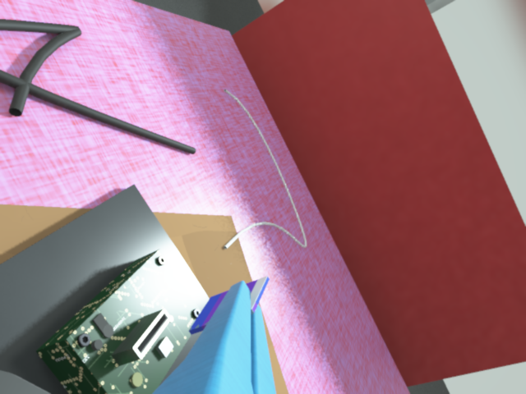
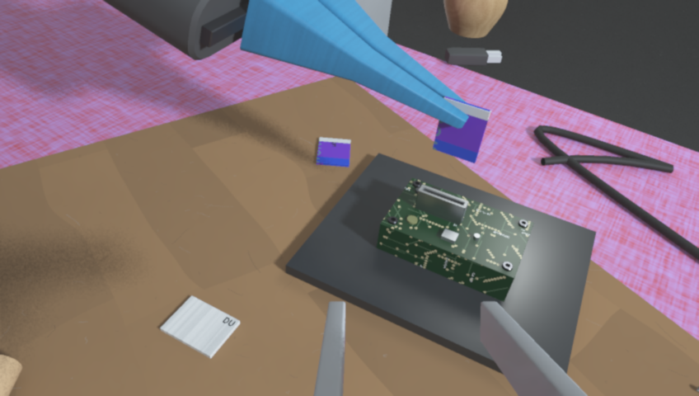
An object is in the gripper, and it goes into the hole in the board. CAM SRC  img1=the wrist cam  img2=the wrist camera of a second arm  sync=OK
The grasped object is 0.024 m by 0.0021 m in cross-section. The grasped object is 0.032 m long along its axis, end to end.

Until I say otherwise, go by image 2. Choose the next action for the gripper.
It's lined up and straight, so guide it straight in.
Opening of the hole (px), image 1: (153, 332)
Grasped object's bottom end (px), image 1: (201, 314)
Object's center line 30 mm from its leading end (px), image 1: (257, 294)
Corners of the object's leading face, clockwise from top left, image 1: (210, 297), (212, 300), (190, 334), (188, 330)
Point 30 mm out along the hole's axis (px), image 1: (203, 314)
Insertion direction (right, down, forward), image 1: [-0.84, 0.39, 0.39]
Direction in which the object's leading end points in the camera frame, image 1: [-0.84, 0.39, 0.39]
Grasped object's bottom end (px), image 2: (453, 155)
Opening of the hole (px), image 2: (443, 196)
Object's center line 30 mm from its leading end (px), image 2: (466, 107)
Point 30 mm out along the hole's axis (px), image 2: (454, 154)
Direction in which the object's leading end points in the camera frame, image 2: [-0.08, 0.75, 0.66]
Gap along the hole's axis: 28.9 mm
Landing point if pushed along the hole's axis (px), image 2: (443, 195)
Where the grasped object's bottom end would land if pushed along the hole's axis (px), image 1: (153, 331)
